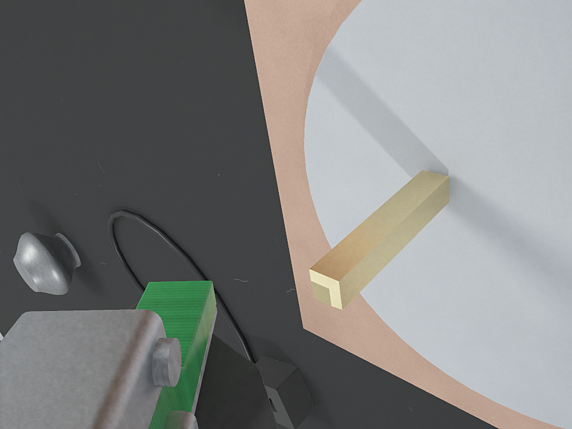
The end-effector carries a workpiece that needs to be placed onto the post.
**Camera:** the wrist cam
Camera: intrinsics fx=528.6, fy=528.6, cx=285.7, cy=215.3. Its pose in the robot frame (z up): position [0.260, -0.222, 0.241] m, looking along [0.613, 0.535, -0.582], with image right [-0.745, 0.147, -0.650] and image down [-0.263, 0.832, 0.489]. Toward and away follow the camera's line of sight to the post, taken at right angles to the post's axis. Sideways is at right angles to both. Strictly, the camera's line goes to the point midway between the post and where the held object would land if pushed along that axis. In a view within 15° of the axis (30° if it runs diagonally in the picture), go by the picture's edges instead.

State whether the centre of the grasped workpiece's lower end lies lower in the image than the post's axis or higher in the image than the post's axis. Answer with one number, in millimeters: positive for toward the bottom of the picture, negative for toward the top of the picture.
-2
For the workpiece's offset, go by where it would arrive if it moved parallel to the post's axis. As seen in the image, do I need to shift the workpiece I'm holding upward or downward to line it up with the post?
downward
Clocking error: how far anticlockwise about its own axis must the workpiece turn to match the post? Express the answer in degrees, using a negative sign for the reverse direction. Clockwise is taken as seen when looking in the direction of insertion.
3
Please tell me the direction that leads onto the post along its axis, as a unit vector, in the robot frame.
[0.00, 0.00, -1.00]
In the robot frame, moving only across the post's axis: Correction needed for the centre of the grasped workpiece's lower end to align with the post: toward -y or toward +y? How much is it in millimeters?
+y, 1 mm
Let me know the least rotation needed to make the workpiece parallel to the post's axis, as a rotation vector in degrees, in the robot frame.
[4, -3, 0]
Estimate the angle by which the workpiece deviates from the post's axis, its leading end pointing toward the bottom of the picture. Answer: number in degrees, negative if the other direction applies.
0
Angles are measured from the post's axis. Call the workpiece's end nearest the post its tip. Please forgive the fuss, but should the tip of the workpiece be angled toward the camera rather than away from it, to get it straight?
No
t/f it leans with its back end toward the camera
false
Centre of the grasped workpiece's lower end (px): (220, 374)
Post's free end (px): (321, 293)
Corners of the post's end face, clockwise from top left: (311, 280), (329, 288), (331, 306), (313, 297)
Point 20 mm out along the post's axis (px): (255, 355)
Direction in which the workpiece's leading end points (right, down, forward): [0.68, -0.53, 0.51]
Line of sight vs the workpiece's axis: 76°
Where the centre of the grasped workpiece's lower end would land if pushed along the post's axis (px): (316, 286)
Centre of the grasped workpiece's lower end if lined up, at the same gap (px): (226, 382)
